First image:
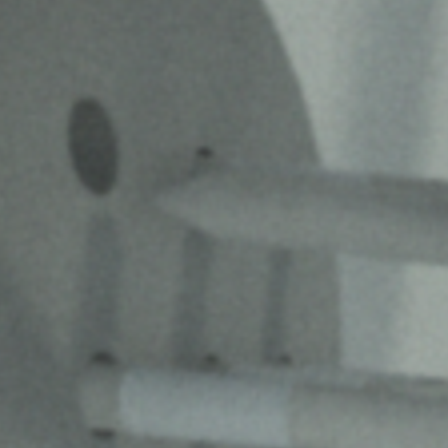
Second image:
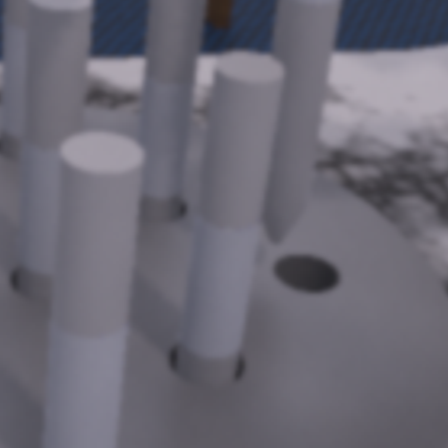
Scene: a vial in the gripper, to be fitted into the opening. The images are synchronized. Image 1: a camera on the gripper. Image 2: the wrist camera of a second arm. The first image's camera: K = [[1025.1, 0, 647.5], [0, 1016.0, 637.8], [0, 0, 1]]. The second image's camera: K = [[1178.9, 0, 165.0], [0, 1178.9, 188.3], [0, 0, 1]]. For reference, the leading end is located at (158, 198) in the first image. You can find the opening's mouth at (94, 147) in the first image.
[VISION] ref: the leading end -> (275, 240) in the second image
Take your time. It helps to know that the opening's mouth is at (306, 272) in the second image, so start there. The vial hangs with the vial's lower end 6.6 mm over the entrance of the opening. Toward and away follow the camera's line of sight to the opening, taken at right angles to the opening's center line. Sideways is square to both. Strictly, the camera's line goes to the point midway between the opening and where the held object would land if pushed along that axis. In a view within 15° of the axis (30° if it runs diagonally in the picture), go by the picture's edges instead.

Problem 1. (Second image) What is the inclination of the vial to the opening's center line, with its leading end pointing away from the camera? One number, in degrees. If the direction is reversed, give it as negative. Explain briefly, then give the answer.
If it were straight, the vial would be seen about 58° from end-on
It's seen about 56° from end-on
Its back end leans 58 - 56 = 2° toward the camera, so its leading end points away from the camera
Answer: 2
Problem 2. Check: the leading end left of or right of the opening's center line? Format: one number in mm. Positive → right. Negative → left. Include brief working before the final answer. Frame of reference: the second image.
Leading end at (275, 240), opening at (306, 272)
Gap along the axis ≈ 6.6 mm
Pushed straight in, it lands at (270, 271)
Its miss has a component of 36.2 px left
Scale that way ≈ 5.63 px/mm
Offset = 36.2 / 5.63 = 6.4 mm
Answer: -6.4
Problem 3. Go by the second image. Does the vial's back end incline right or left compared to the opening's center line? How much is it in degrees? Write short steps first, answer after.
Leading end at (275, 240)
30 mm back along its center line: (296, 88)
If it were straight, that would be at (301, 86)
The difference has a component of 4.5 px left
At about 6.19 px/mm, that's 4.5 / 6.19 = 0.7 mm
Its back end leans asin(0.7 / 30) = 1° that way, so its leading end points right
Answer: 1° left
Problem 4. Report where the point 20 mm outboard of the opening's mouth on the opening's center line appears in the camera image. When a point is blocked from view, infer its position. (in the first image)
(240, 161)
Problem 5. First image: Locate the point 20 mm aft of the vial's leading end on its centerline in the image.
(301, 214)
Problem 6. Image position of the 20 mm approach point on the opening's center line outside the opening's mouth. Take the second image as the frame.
(325, 176)
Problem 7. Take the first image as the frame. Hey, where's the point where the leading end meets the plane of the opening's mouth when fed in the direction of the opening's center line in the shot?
(112, 193)
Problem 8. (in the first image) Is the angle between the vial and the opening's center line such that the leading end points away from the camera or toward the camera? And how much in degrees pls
2° toward
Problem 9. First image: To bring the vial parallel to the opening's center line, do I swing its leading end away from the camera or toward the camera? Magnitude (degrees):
2° away
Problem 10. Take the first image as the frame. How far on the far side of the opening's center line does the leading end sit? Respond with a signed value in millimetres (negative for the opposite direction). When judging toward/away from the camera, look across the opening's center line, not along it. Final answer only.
3.4
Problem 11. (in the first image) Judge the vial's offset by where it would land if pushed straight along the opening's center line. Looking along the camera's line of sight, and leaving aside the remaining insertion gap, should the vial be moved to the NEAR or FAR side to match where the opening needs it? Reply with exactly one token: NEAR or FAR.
NEAR
